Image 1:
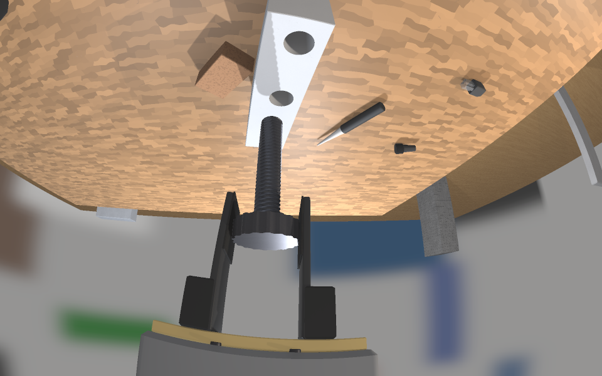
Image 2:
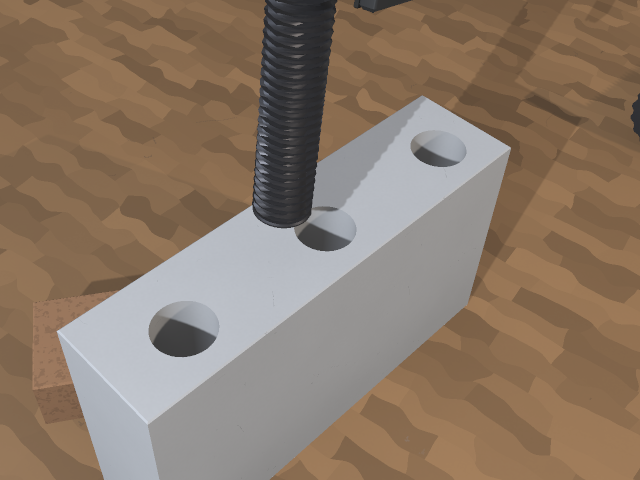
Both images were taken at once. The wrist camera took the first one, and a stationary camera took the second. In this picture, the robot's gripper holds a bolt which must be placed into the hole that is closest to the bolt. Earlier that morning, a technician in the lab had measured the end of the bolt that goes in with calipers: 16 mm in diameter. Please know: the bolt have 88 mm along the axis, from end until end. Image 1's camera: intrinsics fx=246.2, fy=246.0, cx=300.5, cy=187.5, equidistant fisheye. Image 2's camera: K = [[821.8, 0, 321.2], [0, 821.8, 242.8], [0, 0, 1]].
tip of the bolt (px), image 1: x=271, y=122
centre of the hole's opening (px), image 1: x=281, y=98
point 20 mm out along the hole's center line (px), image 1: x=280, y=120
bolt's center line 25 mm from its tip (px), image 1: x=270, y=150
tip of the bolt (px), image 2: x=281, y=210
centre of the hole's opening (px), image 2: x=325, y=228
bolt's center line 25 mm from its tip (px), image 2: x=288, y=131
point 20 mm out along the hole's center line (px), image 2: x=328, y=175
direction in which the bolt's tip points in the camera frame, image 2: [-0.10, 0.75, 0.65]
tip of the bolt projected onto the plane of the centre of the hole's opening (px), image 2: x=281, y=243
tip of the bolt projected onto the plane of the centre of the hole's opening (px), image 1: x=272, y=109

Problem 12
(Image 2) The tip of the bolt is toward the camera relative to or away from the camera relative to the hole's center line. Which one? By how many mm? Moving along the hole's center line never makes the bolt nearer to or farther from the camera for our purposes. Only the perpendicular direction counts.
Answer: toward, 7 mm

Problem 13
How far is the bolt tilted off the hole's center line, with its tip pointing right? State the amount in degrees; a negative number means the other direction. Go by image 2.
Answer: -3.3

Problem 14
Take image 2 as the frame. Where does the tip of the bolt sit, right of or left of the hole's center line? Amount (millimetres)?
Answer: left, 12 mm

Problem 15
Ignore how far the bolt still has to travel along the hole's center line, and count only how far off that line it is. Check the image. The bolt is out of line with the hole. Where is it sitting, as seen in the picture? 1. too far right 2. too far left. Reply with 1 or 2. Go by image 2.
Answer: 2

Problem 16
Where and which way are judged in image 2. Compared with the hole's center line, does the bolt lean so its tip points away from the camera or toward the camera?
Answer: toward

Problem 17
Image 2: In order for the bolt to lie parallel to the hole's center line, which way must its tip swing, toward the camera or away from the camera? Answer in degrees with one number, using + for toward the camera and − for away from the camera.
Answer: -6.3
